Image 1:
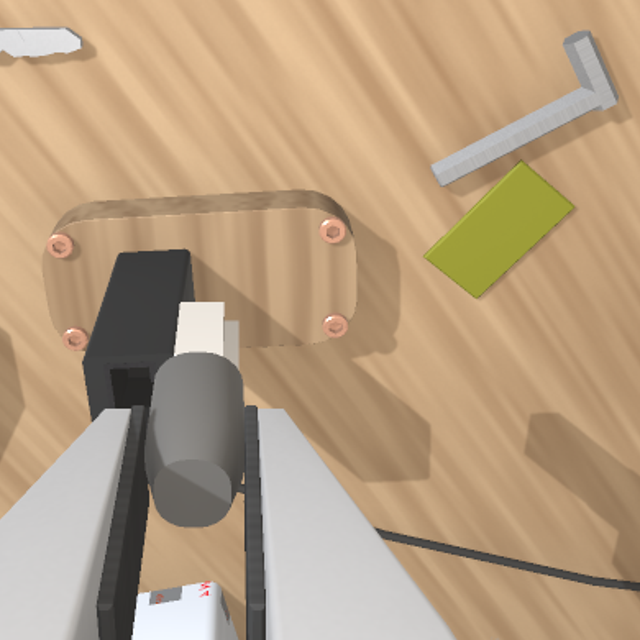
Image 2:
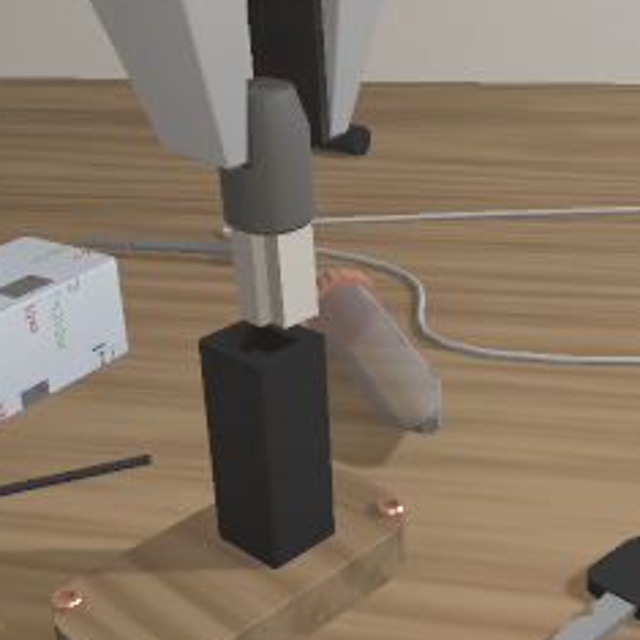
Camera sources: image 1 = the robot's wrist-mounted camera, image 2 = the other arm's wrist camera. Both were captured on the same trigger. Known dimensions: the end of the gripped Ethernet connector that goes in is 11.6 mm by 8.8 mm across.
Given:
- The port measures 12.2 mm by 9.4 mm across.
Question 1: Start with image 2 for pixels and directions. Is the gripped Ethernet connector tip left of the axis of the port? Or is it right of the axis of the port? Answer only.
Right
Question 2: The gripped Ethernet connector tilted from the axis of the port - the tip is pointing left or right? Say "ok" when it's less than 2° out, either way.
ok
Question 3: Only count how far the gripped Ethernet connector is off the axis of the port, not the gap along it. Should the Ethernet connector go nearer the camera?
No
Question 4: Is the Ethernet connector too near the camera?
Yes
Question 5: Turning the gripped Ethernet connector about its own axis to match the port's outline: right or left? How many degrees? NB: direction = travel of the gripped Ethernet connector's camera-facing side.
Right, 4°
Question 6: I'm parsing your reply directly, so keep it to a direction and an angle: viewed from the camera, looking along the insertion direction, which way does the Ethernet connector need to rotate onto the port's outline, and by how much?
counterclockwise 4°
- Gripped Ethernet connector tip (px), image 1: [202, 333]
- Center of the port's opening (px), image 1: [133, 396]
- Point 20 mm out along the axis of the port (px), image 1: [117, 469]
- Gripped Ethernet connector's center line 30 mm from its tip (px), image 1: [194, 465]
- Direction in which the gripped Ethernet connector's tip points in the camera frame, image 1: [0.00, -0.38, 0.93]
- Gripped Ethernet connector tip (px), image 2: [278, 312]
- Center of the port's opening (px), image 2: [261, 338]
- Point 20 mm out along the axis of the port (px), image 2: [253, 234]
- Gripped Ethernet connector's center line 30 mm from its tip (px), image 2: [261, 121]
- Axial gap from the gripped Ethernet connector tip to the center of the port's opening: 17.1 mm
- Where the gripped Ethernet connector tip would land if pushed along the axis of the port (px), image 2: [284, 408]
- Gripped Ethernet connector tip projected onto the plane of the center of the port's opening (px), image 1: [207, 281]
